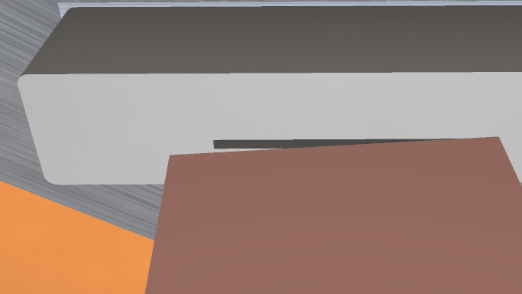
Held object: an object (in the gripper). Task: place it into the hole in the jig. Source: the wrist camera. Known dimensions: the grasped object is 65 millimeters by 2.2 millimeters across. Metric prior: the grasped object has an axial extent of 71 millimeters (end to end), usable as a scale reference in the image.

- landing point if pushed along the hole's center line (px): (336, 83)
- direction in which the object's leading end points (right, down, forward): [-0.09, -0.54, 0.84]

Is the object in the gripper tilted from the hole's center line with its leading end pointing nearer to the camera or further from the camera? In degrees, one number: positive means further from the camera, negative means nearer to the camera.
-0.5
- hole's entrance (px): (350, 143)

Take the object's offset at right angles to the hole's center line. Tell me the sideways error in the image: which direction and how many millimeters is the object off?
Left, 2.9 mm

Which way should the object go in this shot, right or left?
It should go right.
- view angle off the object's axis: 38.0°

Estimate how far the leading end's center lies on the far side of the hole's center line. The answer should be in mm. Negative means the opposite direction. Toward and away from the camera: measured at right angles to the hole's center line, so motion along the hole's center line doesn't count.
-16.9
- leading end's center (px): (337, 149)
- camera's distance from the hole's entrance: 17.1 cm

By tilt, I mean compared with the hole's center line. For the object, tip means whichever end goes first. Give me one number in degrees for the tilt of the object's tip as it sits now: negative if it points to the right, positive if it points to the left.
+4.8°

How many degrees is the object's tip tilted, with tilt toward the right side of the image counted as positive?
-4.8°
